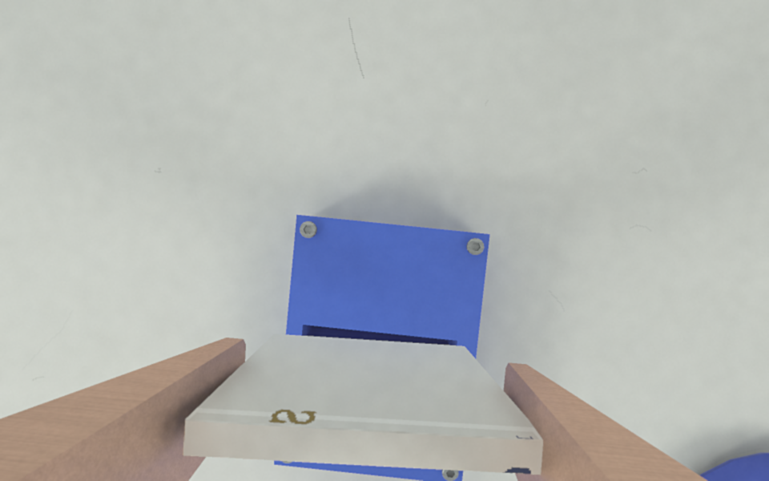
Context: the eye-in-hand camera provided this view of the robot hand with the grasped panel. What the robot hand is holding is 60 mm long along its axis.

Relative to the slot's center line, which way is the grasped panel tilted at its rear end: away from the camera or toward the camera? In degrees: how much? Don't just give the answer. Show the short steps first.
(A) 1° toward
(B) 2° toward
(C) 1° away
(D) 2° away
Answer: If it were straight, the grasped panel would be seen about 18° from end-on
It's seen about 16° from end-on
Its rear end leans 18 - 16 = 2° toward the camera, so its leading end points away from the camera
Final answer: B

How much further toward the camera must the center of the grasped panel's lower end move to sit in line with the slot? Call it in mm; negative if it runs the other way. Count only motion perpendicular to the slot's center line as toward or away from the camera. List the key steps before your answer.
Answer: Leading end at (369, 349), slot at (379, 341)
Gap along the axis ≈ 31.2 mm
Pushed straight in, it lands at (373, 324)
Its miss has a component of 16.0 px toward the camera
Scale that way ≈ 2.45 px/mm
Offset = 16.0 / 2.45 = 6.5 mm
Final answer: -6.5

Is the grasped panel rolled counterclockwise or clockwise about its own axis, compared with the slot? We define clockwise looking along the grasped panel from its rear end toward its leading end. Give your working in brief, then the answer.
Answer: Across its leading end, its midline runs from (273, 343) to (463, 355)
Matched to the slot, that would run from (273, 340) to (463, 357)
So it's rolled about 2° counterclockwise
Final answer: Counterclockwise
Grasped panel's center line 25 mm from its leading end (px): (368, 376)
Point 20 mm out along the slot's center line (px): (377, 358)
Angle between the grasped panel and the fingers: 6°
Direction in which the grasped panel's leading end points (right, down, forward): [-0.03, 0.00, 1.00]
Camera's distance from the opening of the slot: 16.2 cm
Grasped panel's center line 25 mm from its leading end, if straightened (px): (364, 380)
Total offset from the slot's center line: 7.3 mm
